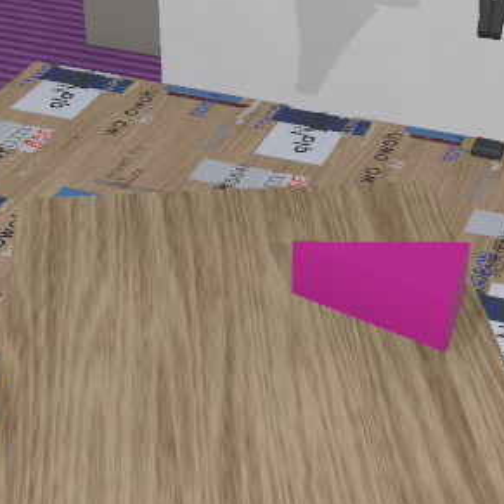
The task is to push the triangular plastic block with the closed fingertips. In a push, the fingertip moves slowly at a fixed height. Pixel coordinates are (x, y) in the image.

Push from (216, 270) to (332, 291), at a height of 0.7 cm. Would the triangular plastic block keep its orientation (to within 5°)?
Yes.

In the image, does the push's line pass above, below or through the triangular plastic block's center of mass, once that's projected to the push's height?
Through it

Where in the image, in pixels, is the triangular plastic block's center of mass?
(402, 286)

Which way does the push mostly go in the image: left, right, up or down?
right
